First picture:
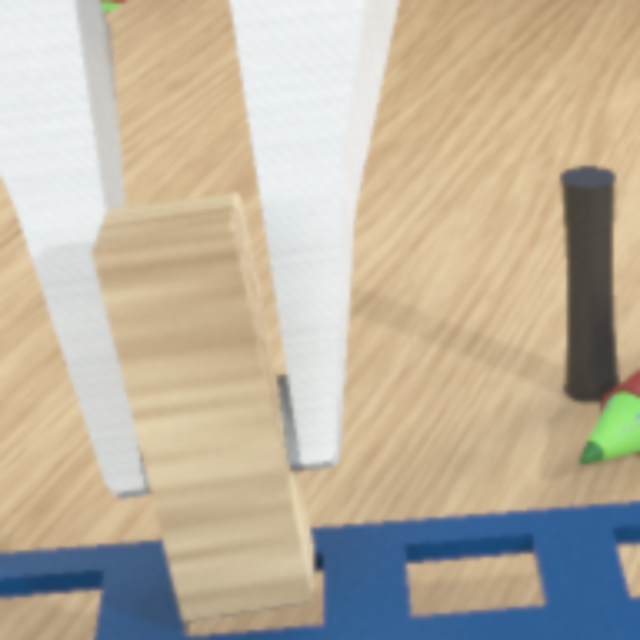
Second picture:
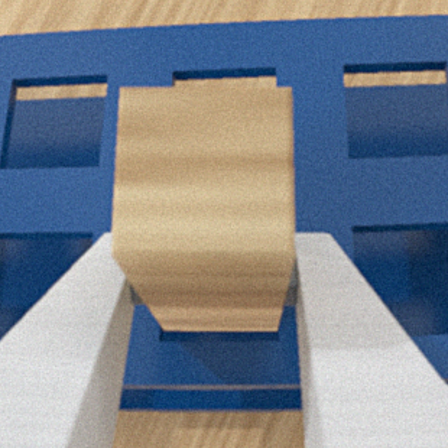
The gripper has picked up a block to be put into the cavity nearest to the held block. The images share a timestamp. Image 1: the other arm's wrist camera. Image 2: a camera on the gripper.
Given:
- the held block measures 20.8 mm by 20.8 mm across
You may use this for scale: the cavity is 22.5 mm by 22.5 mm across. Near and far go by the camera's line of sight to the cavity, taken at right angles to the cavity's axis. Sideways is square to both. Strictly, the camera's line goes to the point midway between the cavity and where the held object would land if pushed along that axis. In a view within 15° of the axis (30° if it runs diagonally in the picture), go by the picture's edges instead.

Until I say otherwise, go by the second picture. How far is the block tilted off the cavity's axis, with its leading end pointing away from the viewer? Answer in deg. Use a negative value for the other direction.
8
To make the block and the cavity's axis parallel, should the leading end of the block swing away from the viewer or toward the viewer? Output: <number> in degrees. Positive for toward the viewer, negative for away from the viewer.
8
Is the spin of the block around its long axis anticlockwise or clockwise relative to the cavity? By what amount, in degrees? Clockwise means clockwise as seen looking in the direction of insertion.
0 degrees
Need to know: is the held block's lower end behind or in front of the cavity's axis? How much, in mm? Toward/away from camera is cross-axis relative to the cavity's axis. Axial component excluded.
1 mm behind
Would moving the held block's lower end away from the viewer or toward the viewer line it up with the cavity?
toward
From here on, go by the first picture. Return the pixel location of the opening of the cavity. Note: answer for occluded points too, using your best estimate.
(255, 592)
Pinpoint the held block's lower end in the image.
(250, 585)
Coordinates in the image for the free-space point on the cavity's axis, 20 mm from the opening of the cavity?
(241, 491)
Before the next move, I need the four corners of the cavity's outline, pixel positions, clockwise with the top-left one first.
(190, 562), (322, 551), (324, 623), (184, 636)
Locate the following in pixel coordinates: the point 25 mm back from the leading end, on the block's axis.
(220, 451)
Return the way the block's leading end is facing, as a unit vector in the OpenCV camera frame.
[0.08, 0.88, 0.46]
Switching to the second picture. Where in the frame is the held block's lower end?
(221, 276)
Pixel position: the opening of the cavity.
(219, 284)
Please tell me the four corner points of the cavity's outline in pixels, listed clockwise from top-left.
(163, 230), (278, 228), (278, 340), (159, 341)
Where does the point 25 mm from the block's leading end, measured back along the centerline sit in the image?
(216, 246)
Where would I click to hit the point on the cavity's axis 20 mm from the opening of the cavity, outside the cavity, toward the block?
(205, 249)
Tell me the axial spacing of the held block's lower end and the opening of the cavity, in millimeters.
2
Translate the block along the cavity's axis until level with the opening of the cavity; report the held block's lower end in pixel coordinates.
(222, 280)
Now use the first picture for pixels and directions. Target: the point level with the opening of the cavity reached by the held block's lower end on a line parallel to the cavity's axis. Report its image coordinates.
(252, 595)
